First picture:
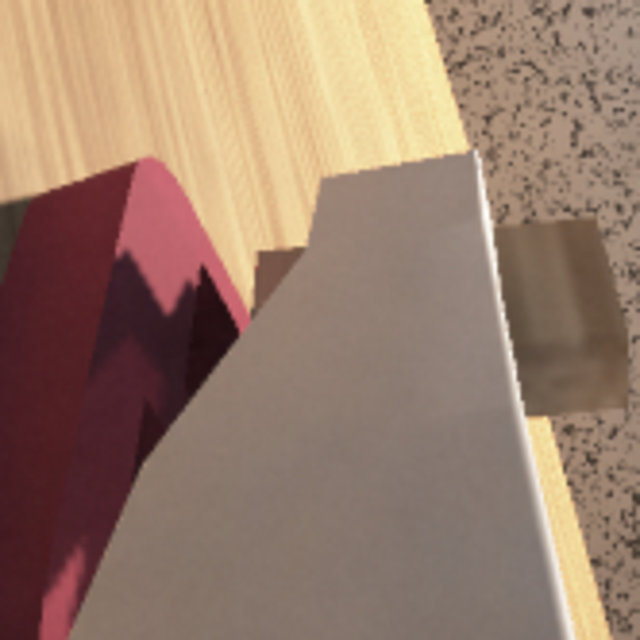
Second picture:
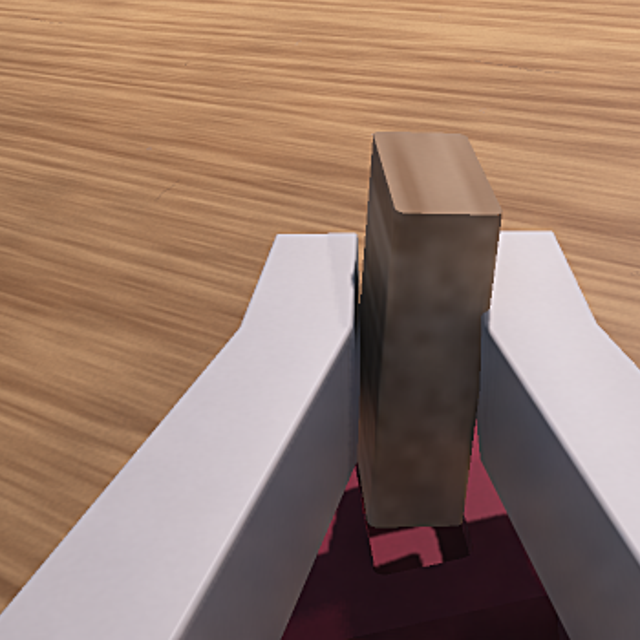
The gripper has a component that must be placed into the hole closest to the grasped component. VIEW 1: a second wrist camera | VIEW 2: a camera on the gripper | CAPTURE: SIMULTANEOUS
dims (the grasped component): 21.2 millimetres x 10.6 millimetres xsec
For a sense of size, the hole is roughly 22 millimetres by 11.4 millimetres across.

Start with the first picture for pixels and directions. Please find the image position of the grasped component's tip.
[259, 344]
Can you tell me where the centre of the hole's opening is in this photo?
[215, 358]
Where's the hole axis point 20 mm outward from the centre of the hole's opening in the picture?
[390, 306]
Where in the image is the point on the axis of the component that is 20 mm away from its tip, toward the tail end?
[447, 326]
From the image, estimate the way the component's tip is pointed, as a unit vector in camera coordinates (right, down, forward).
[-0.99, 0.10, 0.02]
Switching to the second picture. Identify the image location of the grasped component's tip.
[403, 466]
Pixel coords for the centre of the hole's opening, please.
[410, 503]
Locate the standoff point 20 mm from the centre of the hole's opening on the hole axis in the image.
[383, 361]
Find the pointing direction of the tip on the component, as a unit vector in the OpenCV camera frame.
[-0.08, 0.91, 0.41]
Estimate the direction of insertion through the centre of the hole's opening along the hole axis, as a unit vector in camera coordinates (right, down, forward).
[0.16, 0.89, 0.43]
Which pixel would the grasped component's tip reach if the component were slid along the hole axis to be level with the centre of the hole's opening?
[410, 502]
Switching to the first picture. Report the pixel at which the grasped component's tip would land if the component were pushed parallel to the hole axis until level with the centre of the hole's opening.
[215, 357]
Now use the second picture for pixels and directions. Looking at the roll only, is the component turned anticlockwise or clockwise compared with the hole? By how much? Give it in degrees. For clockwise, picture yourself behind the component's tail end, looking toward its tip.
1° clockwise
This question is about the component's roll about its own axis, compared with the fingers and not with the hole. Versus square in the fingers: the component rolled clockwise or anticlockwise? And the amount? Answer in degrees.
7° anticlockwise
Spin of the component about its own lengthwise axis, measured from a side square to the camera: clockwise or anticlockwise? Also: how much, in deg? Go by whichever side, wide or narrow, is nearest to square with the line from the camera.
11° anticlockwise
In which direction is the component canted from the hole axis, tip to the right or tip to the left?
Left
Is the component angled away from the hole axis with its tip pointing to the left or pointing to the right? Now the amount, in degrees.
14° left
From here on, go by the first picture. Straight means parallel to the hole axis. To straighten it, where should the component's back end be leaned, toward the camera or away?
It should be leaned toward the camera.
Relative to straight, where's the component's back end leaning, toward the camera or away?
It's leaning away from the camera.
